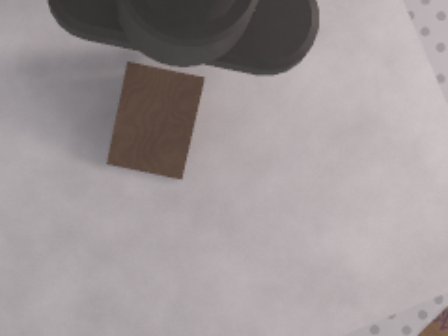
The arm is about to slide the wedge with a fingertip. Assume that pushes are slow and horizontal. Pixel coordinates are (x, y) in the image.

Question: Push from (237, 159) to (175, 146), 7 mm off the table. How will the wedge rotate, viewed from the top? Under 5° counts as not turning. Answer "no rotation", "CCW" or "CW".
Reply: CW
